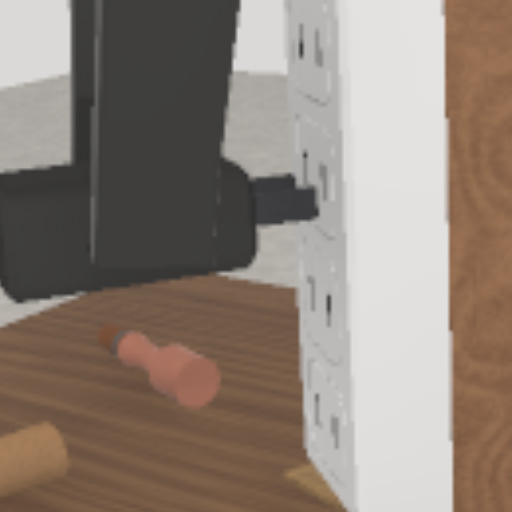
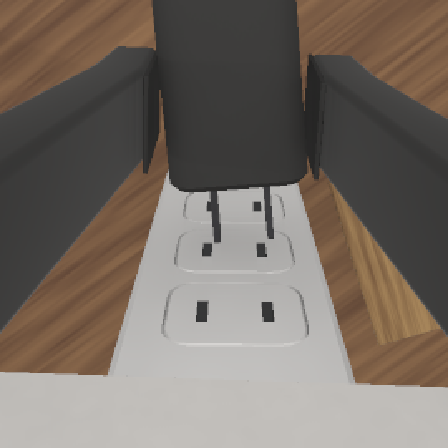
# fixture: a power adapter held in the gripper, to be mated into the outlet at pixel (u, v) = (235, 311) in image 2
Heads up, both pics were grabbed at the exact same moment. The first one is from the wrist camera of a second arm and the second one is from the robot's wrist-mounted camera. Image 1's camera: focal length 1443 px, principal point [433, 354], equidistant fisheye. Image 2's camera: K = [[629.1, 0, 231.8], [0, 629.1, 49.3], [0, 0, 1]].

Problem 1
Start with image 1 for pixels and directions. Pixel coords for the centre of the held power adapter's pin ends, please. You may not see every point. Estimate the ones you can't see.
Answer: [305, 195]
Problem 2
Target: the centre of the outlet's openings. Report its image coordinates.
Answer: [309, 44]
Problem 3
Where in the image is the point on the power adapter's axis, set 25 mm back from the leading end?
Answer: [183, 211]
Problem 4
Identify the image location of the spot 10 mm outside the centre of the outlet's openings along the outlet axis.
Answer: [258, 48]
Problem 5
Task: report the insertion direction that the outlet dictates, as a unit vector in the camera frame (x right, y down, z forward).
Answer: [0.94, -0.13, 0.32]
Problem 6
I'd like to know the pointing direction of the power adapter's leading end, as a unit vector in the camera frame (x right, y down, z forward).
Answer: [0.90, -0.16, 0.40]
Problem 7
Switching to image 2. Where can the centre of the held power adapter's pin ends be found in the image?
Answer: [244, 235]
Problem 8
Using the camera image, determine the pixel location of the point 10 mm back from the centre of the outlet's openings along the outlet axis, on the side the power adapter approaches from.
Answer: [235, 263]
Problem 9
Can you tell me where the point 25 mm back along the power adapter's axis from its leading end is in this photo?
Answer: [235, 136]
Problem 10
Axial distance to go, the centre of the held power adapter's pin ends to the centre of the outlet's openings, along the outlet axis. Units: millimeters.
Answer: 1.4 mm
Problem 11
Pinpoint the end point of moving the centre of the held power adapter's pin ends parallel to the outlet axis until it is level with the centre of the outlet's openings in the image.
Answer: [243, 241]
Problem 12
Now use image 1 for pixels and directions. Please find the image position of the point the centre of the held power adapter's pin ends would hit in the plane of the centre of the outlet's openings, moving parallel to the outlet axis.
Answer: [312, 194]
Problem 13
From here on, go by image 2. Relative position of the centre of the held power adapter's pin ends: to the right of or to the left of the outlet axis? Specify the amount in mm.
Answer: 1.7 mm right
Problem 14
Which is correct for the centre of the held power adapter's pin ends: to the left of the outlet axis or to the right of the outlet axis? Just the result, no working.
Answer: Right
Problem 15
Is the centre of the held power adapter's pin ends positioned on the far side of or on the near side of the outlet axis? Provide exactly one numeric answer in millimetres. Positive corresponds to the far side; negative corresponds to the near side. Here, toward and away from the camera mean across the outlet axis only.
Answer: 30.3
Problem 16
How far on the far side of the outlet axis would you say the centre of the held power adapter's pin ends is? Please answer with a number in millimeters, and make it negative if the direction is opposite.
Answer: 30.3
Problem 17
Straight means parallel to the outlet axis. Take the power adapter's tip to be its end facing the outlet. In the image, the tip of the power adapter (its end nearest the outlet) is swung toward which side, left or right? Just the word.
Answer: right
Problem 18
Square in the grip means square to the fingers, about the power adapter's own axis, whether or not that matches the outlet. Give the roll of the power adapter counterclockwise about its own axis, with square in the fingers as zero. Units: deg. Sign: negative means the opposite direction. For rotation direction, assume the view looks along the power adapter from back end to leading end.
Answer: 0
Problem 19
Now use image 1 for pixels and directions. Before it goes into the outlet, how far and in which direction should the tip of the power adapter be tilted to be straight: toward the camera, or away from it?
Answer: 5° toward the camera
